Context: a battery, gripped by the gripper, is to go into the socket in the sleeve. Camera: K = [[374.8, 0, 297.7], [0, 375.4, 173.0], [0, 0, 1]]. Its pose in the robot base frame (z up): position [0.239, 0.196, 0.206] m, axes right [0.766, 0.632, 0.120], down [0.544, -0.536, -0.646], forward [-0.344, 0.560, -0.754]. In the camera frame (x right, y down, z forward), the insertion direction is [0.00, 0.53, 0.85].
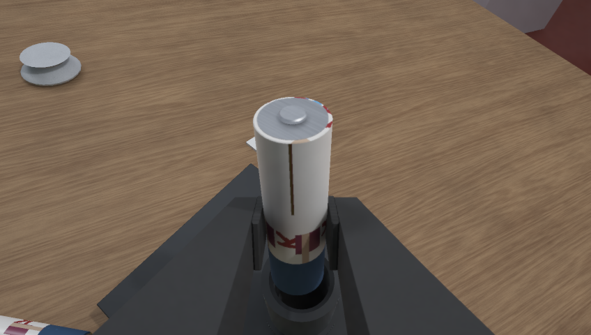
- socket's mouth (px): (301, 278)
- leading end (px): (297, 271)
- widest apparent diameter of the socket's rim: 57 px
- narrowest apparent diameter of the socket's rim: 56 px
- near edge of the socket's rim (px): (301, 308)
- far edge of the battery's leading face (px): (297, 249)
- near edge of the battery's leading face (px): (296, 295)
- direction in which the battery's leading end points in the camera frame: [0.01, 0.72, 0.69]
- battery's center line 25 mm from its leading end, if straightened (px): (297, 244)
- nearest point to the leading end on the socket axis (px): (301, 270)
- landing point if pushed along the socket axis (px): (297, 279)
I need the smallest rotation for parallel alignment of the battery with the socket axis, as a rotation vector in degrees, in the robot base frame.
[10, 10, 2]
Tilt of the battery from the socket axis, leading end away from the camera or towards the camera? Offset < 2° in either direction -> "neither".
towards
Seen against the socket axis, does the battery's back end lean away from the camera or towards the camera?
away
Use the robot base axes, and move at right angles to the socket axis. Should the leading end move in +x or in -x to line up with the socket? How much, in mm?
0.9 mm +x
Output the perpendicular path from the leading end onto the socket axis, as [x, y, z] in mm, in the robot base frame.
[0.9, 1.3, 0.2]
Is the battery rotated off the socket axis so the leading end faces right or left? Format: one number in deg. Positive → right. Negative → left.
+1
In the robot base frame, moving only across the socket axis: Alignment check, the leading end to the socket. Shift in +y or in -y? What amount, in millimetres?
1.3 mm +y
